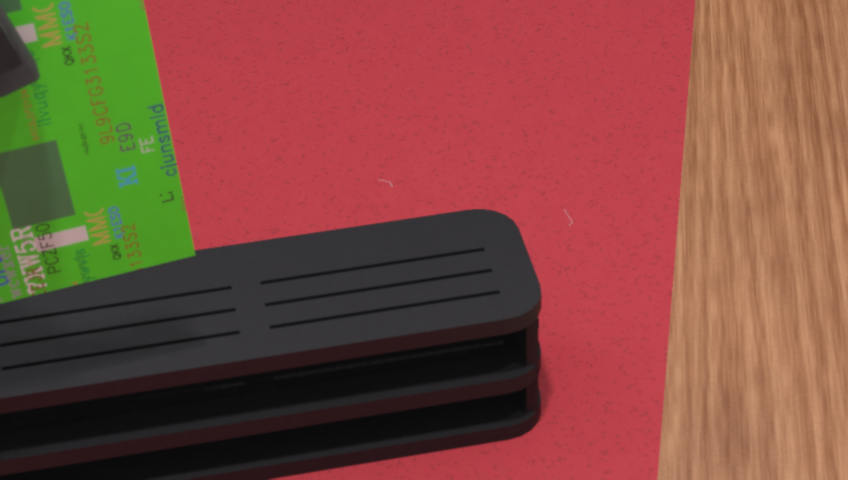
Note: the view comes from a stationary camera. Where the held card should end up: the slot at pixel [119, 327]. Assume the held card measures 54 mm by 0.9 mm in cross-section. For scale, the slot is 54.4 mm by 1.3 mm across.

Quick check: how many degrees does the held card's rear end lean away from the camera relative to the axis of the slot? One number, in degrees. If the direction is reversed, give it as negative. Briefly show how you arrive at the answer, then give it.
If it were straight, the held card would be seen about 51° from end-on
It's seen about 47° from end-on
Its rear end leans 51 - 47 = 4° nearer to the camera, so its lower end points further from the camera
So: -4

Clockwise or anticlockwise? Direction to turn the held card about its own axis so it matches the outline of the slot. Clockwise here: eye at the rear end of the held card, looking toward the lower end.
Clockwise

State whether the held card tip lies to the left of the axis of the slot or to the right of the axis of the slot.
Left

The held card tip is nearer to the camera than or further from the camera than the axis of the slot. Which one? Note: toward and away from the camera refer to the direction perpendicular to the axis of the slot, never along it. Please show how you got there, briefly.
Lower end at [72, 285], slot at [119, 327]
Gap along the axis ≈ 29.7 mm
Pushed straight in, it lands at [92, 386]
Its miss has a component of 53.1 px nearer to the camera
Scale that way ≈ 2.88 px/mm
Offset = 53.1 / 2.88 = 18.4 mm
So: Nearer

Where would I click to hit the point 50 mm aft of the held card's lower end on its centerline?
[23, 104]

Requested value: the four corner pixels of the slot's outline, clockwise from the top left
[5, 342], [231, 308], [231, 311], [5, 346]

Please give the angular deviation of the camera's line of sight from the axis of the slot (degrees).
50 degrees

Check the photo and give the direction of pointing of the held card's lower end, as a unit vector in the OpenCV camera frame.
[0.07, 0.72, 0.69]
